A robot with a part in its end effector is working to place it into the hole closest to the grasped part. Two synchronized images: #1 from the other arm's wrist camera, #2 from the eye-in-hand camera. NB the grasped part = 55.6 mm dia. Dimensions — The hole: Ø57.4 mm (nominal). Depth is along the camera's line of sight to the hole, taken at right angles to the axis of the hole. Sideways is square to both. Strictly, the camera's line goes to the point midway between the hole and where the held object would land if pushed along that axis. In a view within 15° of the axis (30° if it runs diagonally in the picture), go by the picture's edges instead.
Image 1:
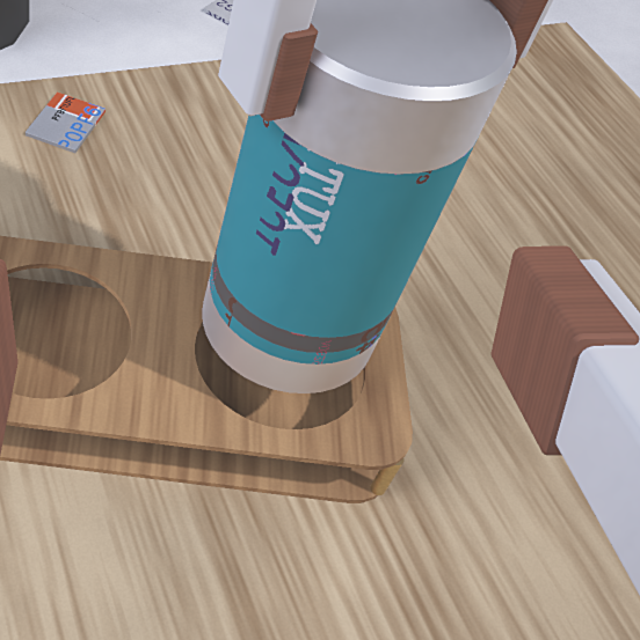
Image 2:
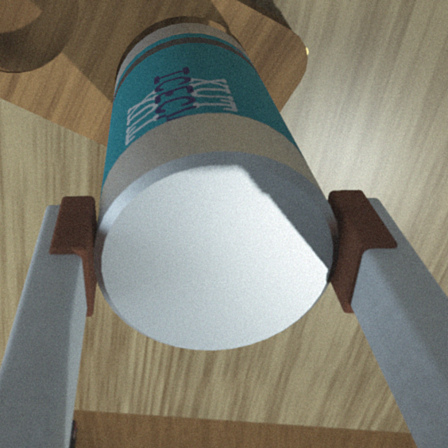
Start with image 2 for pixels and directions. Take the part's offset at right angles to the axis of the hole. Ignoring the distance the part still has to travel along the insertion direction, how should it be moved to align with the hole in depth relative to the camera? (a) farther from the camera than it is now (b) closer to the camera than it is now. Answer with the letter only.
a
